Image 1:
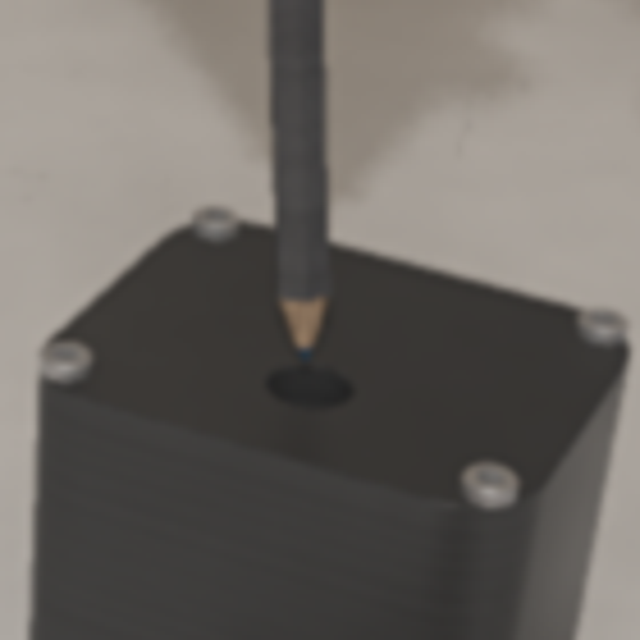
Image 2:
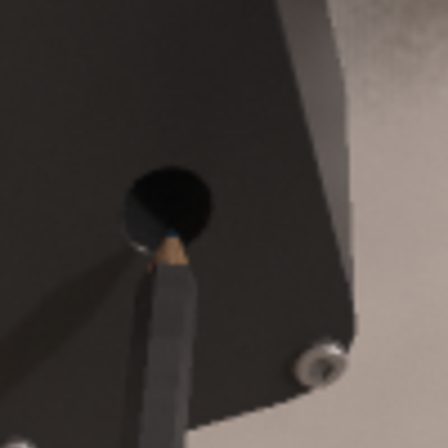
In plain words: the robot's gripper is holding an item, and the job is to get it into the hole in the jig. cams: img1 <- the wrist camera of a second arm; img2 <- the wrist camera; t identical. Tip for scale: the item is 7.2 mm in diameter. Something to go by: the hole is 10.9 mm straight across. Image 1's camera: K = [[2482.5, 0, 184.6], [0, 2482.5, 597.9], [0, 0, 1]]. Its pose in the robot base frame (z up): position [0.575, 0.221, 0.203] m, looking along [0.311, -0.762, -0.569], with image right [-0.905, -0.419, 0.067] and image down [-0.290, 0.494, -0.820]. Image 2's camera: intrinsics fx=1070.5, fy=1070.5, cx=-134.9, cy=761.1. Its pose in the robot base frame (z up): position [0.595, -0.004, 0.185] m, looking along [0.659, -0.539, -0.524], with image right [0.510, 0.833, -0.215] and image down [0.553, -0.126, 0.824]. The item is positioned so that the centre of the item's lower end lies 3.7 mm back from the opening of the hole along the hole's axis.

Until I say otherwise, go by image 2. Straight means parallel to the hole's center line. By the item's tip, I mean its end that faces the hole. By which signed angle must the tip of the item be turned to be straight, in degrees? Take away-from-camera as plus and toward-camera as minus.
+9°
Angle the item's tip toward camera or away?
away
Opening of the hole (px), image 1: (310, 385)
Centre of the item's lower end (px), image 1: (305, 360)
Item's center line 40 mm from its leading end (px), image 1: (296, 43)
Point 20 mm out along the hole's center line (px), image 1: (326, 241)
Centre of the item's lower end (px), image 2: (171, 232)
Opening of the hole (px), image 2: (165, 212)
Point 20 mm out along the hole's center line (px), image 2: (154, 308)
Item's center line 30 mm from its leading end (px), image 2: (154, 420)
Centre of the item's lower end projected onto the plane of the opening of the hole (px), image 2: (173, 215)
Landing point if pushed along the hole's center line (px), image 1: (302, 386)
